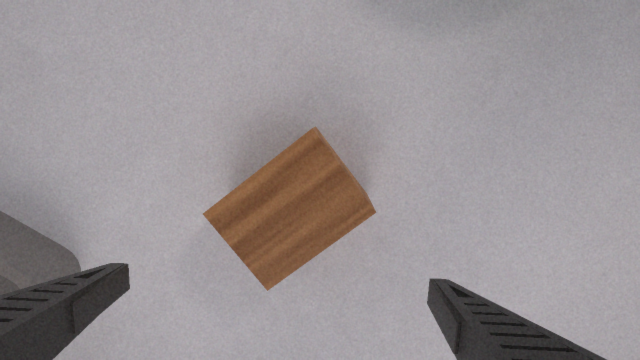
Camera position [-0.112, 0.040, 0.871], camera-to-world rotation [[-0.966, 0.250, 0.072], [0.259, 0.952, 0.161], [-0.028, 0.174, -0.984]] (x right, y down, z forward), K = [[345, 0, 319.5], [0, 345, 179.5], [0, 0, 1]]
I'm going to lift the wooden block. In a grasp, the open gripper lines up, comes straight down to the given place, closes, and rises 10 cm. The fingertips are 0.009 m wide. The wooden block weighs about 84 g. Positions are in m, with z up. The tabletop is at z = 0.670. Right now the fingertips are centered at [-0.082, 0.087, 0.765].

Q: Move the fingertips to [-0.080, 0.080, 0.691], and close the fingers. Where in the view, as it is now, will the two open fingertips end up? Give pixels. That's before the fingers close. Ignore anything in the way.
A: [198, 203] and [382, 211]

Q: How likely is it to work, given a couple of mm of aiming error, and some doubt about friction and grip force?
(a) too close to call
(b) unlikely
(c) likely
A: c

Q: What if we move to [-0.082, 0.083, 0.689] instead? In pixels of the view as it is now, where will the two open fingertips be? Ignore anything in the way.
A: [206, 205] and [387, 213]

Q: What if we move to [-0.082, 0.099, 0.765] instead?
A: [141, 308] and [435, 323]

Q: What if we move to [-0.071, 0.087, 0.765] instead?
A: [100, 283] and [395, 298]

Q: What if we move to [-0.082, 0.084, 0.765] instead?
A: [126, 267] and [426, 282]

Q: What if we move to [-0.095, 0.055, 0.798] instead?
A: [46, 196] and [500, 216]

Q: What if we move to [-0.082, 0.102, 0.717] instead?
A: [197, 259] and [406, 269]

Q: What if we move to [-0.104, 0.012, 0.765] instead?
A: [110, 26] and [450, 37]

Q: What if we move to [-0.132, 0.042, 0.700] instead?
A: [268, 108] and [473, 116]
